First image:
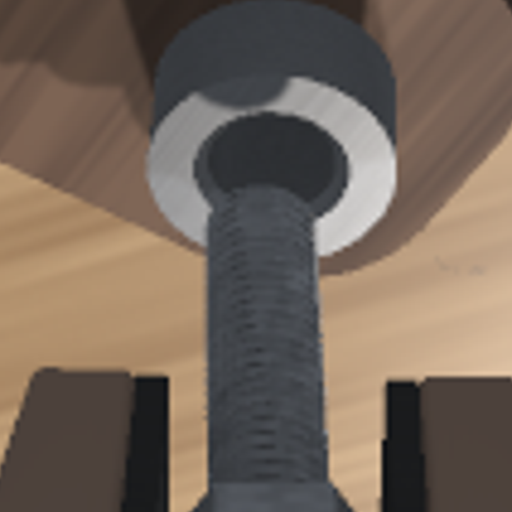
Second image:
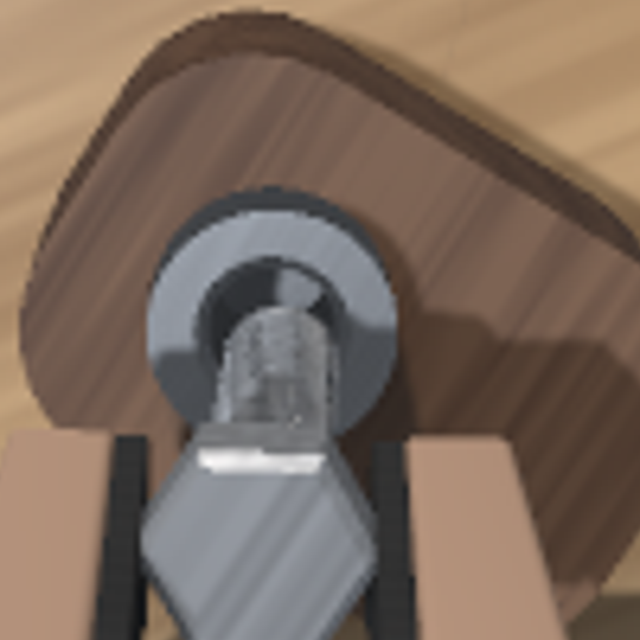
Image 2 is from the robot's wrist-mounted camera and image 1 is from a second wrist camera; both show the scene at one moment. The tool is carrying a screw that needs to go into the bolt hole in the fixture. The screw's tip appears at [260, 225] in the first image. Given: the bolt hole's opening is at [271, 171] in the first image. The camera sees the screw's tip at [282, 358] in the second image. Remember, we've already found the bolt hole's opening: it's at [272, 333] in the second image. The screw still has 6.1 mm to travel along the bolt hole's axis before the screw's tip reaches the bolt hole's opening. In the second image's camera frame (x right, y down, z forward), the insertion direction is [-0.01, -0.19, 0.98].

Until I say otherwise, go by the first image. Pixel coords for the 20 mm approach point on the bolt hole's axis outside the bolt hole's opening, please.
[262, 369]
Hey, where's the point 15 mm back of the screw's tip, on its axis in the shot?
[265, 368]
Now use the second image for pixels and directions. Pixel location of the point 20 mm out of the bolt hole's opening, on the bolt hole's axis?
[275, 408]
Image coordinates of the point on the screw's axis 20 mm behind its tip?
[269, 455]
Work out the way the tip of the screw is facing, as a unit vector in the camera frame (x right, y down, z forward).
[0.05, -0.25, 0.97]
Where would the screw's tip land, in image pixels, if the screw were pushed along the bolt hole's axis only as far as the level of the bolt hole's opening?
[280, 336]
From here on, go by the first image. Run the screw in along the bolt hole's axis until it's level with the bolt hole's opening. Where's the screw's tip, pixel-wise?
[263, 169]
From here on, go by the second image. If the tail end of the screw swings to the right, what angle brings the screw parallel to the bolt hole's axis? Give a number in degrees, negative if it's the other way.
3
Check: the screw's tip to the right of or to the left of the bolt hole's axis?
Right
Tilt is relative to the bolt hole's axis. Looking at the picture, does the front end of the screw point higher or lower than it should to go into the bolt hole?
higher
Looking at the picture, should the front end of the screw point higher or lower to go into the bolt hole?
lower
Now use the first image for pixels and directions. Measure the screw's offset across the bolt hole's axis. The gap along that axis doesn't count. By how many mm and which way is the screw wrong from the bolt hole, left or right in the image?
1 mm left
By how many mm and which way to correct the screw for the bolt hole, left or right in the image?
1 mm right
